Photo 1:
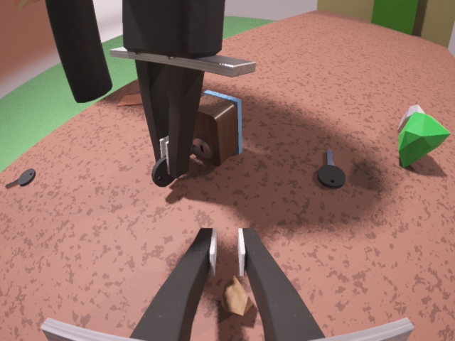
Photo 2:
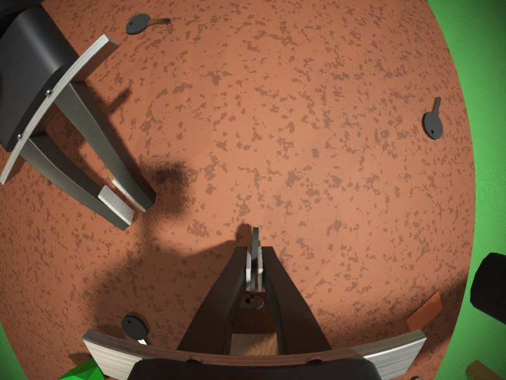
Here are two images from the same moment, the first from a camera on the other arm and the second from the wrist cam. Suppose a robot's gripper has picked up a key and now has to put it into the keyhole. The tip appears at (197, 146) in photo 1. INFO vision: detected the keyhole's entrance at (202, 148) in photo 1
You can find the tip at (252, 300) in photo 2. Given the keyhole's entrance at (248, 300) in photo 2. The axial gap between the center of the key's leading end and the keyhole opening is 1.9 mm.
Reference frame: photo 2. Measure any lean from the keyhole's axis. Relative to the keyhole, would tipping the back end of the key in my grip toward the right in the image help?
No
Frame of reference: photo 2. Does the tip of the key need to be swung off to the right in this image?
Yes.
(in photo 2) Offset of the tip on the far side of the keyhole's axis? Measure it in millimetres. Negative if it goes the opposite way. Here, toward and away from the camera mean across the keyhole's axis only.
-3
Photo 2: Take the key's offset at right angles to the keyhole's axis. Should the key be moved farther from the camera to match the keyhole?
Yes
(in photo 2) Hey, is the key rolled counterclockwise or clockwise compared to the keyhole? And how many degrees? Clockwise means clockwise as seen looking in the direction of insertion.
Hard to tell from this view: somewhere between 18 degrees clockwise and 18 degrees counterclockwise. A closer look or another angle would help.
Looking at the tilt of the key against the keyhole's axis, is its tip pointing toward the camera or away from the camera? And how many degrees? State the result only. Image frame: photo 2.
Toward, 1 degree
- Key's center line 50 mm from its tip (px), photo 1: (154, 180)
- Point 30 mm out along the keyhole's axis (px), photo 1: (178, 168)
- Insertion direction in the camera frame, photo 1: [0.59, -0.59, 0.55]
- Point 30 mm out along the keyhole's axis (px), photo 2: (247, 260)
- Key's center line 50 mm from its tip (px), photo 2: (255, 228)
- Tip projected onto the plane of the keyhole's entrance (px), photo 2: (252, 302)
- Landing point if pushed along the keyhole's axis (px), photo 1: (199, 145)
